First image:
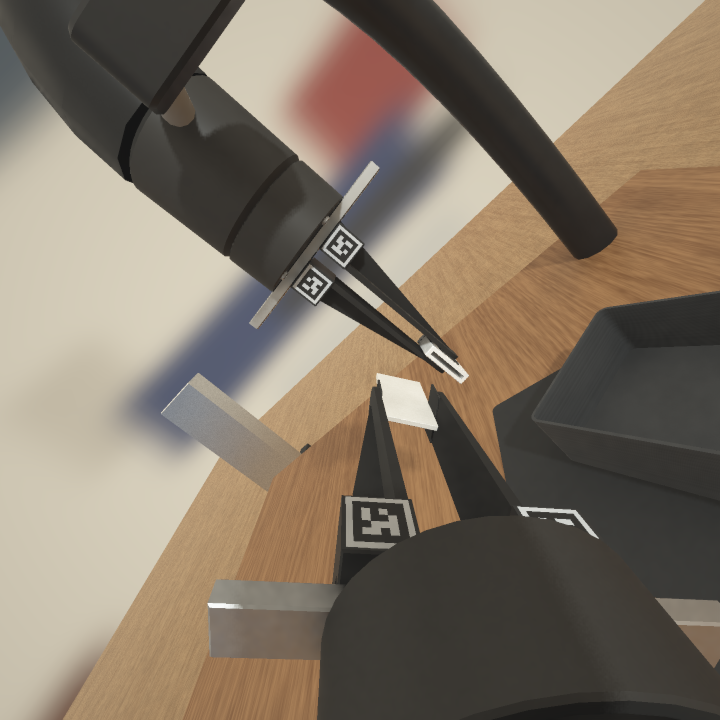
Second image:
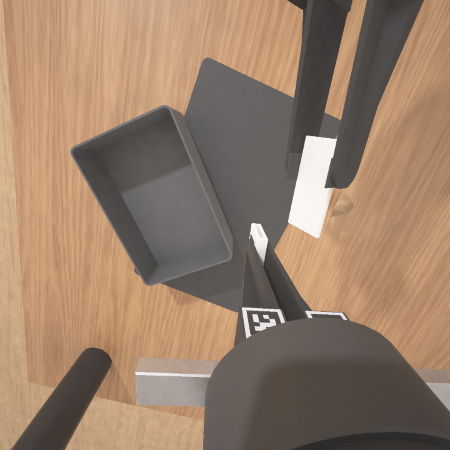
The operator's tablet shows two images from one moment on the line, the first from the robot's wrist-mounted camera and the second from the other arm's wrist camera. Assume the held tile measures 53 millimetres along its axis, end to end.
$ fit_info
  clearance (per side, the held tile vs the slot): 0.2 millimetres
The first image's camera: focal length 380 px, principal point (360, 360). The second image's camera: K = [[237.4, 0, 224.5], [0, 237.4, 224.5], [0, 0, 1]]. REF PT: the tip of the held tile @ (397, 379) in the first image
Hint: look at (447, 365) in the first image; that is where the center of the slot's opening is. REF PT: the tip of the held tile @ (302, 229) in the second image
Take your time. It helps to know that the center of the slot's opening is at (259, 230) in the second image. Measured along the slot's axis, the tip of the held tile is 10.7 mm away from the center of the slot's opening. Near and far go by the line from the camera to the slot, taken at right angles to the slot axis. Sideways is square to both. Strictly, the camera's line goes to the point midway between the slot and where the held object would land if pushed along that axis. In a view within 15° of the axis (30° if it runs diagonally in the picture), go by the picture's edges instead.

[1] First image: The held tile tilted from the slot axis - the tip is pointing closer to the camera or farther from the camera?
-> Farther
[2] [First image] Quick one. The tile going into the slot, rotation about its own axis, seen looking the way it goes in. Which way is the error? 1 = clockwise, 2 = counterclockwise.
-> 2
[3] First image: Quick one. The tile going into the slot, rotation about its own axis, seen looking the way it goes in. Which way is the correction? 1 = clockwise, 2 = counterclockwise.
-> 1
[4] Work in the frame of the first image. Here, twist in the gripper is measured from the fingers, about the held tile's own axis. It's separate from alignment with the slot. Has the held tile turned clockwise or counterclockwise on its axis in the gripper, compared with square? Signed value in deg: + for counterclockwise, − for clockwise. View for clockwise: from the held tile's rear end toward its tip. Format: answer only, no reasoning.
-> -7
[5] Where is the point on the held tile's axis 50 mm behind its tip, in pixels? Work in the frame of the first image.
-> (408, 420)
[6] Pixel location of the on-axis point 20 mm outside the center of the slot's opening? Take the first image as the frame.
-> (457, 378)
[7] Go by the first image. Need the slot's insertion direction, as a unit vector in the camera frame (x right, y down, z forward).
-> [-0.03, -0.32, 0.95]
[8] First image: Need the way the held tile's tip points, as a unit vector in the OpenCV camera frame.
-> [0.00, -0.29, 0.96]
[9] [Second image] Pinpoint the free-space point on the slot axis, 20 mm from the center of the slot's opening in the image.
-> (263, 203)
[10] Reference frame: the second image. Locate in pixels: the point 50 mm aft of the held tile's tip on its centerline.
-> (323, 143)
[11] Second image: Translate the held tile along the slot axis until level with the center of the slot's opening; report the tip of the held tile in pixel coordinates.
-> (299, 245)
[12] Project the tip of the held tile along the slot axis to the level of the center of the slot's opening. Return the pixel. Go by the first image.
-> (395, 372)
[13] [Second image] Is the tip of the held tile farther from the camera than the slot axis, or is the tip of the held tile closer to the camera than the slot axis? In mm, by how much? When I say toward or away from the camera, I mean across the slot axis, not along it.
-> Closer, 12.7 mm
